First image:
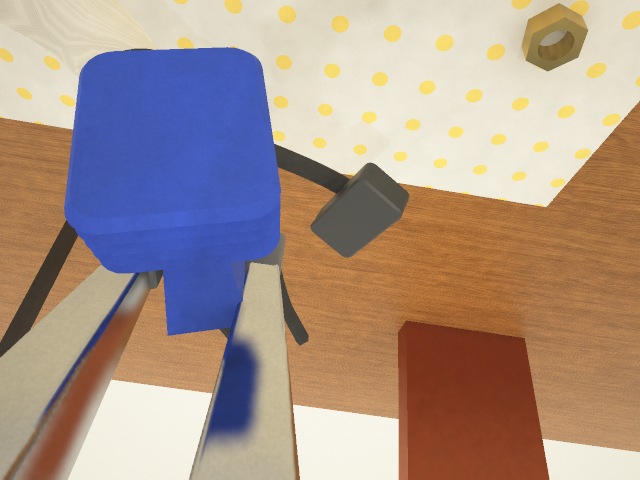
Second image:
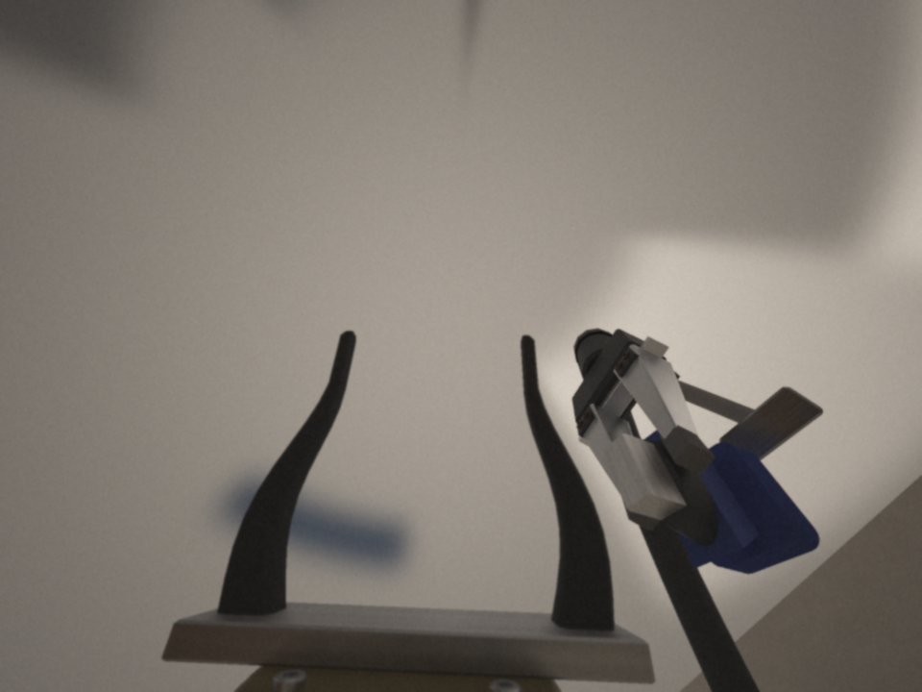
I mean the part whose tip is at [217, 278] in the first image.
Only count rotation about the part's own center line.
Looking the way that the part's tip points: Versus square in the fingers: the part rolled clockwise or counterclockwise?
counterclockwise
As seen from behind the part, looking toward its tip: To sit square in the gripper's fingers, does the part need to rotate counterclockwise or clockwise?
clockwise
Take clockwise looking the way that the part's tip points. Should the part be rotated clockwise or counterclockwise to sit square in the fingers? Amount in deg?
clockwise, 15°
